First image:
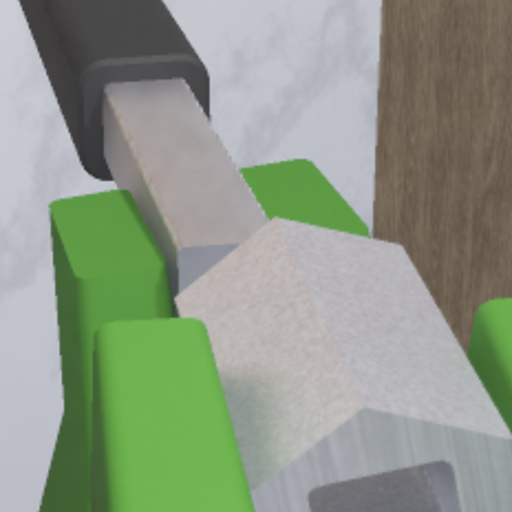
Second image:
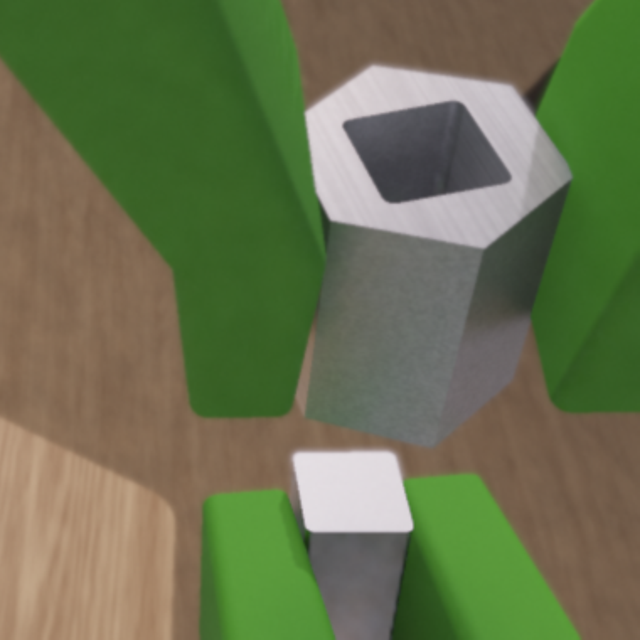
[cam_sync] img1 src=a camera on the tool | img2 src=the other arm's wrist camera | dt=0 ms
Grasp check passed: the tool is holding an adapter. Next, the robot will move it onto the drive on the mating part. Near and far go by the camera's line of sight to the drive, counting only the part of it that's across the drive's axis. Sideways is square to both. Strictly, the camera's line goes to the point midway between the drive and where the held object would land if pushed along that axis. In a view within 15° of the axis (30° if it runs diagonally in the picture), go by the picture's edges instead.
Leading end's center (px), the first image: (297, 323)
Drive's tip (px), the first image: (231, 292)
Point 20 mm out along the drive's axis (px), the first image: (288, 404)
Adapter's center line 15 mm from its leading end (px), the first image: (348, 437)
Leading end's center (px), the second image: (384, 354)
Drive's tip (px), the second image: (351, 490)
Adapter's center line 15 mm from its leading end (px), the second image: (406, 240)
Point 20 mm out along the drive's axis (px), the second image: (373, 337)
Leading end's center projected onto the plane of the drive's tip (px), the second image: (369, 458)
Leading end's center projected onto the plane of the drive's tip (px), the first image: (256, 250)
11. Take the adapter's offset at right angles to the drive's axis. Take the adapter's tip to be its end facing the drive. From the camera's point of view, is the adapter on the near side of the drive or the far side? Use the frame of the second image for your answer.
The far side.
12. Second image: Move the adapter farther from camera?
No
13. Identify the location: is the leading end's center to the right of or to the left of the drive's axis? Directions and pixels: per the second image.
Right
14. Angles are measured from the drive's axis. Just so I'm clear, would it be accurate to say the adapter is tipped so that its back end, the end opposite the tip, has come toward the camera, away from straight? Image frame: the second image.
Yes
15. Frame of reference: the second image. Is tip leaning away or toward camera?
away
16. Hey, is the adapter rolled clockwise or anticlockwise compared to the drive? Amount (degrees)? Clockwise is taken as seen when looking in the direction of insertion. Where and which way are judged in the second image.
12 degrees anticlockwise
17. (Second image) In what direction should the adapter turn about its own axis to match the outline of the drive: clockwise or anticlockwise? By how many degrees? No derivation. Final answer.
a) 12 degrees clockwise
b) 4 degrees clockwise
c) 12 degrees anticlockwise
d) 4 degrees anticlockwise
a
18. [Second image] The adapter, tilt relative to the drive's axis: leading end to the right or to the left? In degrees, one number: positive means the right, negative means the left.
-1
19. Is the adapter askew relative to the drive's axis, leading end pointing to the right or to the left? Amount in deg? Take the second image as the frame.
1 degree left
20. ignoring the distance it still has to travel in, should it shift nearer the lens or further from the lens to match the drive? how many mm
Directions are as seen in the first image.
further from the lens, 3 mm
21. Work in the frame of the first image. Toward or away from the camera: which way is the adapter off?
Toward the camera
